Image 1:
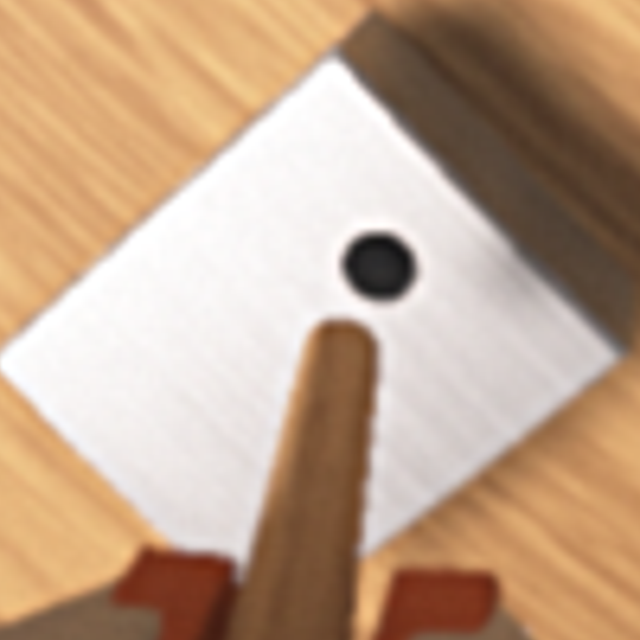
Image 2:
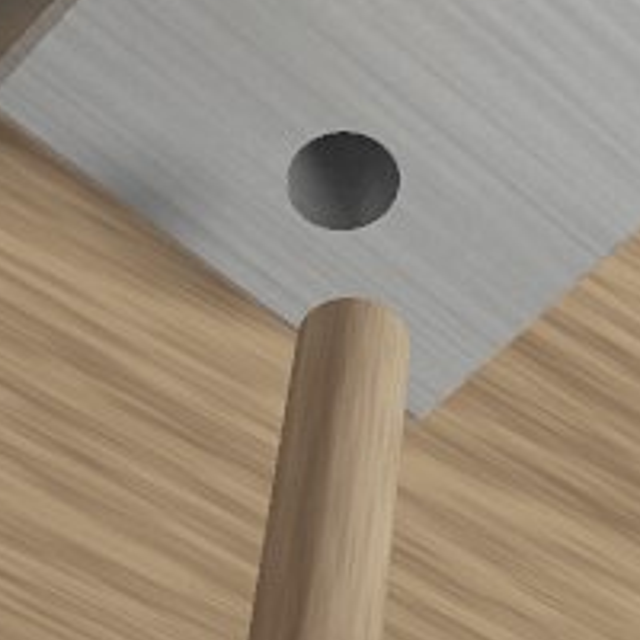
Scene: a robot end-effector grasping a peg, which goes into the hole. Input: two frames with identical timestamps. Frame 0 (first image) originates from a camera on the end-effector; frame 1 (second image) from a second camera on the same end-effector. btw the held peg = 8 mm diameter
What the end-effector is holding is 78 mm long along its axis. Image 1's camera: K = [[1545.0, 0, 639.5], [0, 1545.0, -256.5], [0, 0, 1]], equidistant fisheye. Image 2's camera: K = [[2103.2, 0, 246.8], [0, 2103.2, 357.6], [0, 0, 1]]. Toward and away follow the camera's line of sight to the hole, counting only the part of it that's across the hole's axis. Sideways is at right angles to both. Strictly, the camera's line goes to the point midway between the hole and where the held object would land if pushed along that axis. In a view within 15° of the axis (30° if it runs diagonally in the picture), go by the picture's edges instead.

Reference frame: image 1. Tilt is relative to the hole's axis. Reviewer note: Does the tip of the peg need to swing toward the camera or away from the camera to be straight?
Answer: The tip needs to swing 6° toward the camera.

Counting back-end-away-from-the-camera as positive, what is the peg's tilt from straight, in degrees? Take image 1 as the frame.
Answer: -6 degrees

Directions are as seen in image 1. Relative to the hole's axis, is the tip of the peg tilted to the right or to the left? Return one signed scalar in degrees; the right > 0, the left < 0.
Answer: -5

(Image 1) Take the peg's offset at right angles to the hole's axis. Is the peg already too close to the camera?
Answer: No
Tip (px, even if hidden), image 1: (342, 350)
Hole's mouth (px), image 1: (379, 267)
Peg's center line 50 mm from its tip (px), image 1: (300, 586)
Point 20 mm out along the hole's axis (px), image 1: (347, 330)
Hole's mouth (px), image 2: (342, 181)
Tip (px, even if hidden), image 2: (354, 335)
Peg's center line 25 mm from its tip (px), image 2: (322, 583)
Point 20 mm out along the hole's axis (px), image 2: (353, 322)
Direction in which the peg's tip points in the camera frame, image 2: [0.12, -0.62, 0.78]
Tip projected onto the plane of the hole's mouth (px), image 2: (342, 171)
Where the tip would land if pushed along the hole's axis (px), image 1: (379, 274)
